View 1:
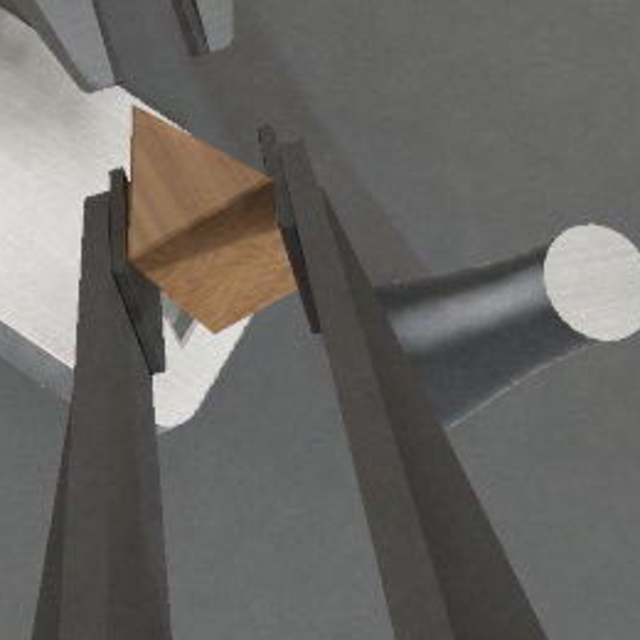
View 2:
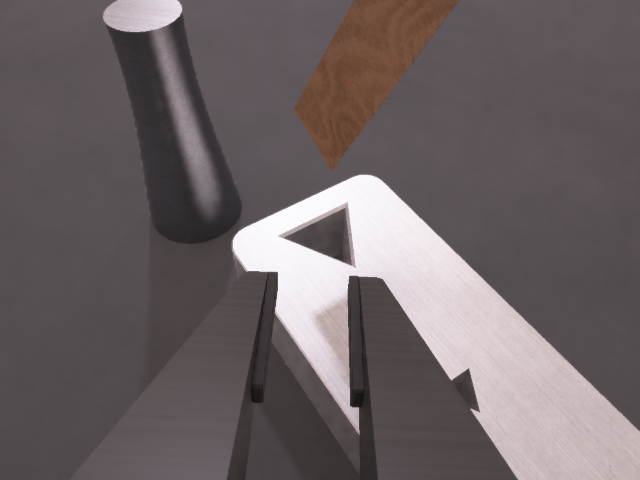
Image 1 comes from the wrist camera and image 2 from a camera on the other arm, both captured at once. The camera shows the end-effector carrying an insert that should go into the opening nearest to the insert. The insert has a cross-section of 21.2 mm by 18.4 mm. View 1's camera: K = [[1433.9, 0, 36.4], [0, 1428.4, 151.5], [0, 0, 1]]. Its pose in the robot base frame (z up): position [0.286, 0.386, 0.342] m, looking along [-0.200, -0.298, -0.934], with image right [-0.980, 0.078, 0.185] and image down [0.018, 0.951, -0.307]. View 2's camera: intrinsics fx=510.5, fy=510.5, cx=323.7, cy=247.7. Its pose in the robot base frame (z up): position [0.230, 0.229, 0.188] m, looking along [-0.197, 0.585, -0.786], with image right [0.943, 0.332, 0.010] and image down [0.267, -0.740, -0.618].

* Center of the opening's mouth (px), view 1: [182, 275]
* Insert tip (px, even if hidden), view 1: [249, 278]
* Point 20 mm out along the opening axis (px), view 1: [212, 251]
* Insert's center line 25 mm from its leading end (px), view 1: [232, 256]
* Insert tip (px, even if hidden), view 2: [329, 137]
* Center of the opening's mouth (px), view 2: [326, 234]
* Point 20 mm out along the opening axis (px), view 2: [327, 188]
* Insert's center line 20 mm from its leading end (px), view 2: [364, 84]
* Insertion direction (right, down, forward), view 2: [-0.01, 0.62, 0.79]
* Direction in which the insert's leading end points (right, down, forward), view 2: [-0.43, 0.47, 0.77]
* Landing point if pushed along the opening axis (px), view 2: [327, 214]
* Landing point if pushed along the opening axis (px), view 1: [199, 312]
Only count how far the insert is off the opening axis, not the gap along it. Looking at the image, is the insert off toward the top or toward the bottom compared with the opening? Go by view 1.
It's off toward the bottom of the image.
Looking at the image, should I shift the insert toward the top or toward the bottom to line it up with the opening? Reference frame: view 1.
Shift it toward the top of the image.
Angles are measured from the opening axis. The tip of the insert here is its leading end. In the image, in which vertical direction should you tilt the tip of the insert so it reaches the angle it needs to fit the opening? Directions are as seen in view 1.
Down
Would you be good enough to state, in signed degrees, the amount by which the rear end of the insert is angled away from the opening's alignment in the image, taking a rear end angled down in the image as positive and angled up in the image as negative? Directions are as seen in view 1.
+4°
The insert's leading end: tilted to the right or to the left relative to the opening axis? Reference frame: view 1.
Right
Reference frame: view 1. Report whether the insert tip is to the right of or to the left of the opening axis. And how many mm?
3.2 mm right
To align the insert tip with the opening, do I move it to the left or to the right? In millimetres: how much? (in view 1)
3.2 mm left
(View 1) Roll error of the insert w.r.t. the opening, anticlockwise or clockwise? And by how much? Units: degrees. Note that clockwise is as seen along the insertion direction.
30 degrees clockwise
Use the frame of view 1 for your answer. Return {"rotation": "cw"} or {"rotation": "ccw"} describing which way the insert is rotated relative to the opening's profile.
{"rotation": "cw"}
